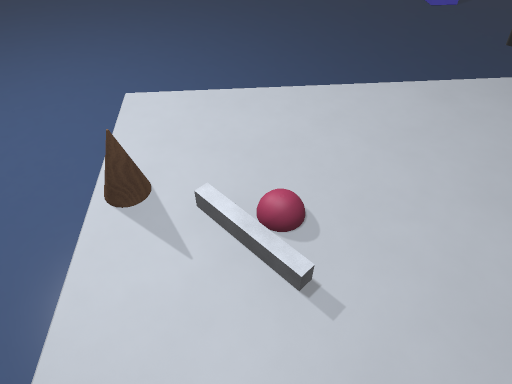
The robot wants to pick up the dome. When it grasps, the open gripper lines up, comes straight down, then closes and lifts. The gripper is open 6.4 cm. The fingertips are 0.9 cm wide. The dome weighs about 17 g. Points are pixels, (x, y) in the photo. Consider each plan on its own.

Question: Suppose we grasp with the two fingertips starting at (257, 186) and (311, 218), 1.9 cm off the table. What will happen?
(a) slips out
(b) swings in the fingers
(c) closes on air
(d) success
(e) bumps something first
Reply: a

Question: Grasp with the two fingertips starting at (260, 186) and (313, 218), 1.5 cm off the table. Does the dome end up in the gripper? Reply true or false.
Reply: false
